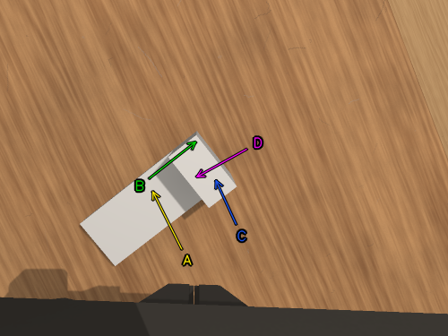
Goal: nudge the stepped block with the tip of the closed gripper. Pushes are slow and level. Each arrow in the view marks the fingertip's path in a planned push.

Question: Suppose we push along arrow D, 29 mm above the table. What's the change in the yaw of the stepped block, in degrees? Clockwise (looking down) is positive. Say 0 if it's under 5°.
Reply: 0
